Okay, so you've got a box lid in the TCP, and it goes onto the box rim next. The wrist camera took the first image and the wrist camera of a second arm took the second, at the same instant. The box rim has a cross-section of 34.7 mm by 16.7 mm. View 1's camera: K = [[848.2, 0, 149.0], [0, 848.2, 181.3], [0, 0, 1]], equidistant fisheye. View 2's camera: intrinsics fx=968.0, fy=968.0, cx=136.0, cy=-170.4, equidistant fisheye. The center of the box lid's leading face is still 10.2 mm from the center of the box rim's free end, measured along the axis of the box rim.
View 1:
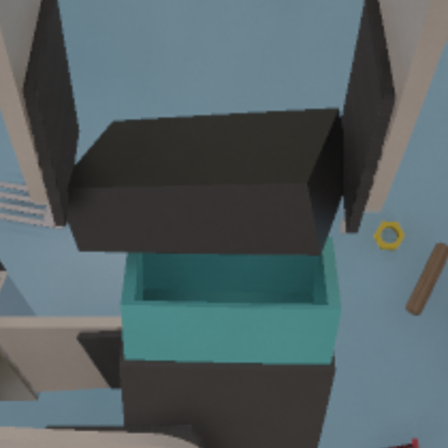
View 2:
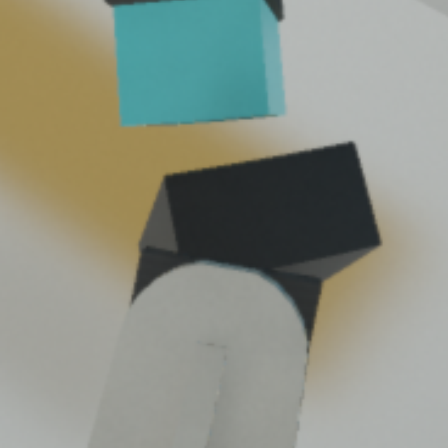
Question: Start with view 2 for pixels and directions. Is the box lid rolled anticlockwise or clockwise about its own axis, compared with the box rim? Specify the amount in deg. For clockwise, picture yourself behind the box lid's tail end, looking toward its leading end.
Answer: 18 degrees clockwise
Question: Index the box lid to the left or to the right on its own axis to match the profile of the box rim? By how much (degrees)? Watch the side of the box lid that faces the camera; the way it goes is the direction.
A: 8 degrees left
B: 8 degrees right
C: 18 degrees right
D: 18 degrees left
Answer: D
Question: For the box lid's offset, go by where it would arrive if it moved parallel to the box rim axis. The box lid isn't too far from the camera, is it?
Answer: No, it isn't.
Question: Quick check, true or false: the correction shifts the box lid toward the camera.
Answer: False
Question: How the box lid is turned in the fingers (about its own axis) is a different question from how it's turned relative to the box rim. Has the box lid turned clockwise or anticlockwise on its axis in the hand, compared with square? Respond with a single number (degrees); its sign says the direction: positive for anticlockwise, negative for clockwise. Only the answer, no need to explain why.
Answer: -19
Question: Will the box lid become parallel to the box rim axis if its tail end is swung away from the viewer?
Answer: yes
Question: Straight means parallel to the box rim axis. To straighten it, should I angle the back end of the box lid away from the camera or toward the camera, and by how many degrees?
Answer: Away from the camera, 16 degrees
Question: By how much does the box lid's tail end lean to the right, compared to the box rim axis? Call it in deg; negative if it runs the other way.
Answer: 8
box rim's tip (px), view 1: [231, 269]
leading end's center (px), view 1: [215, 214]
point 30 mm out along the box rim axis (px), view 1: [239, 118]
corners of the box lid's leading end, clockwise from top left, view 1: [132, 180], [351, 175], [321, 256], [79, 252]
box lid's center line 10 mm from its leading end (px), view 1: [200, 159]
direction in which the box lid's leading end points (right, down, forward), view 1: [0.26, 0.84, 0.47]
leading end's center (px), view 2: [232, 199]
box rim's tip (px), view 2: [214, 120]
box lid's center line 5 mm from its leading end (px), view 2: [240, 237]
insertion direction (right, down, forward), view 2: [-0.06, -0.95, 0.31]
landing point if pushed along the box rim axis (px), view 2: [226, 119]
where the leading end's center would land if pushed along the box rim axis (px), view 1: [214, 260]
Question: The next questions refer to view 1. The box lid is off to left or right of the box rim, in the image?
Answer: Left
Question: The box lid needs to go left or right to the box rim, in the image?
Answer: Right
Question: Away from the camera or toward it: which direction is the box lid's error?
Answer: Away from the camera.
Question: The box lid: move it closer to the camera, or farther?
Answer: Closer
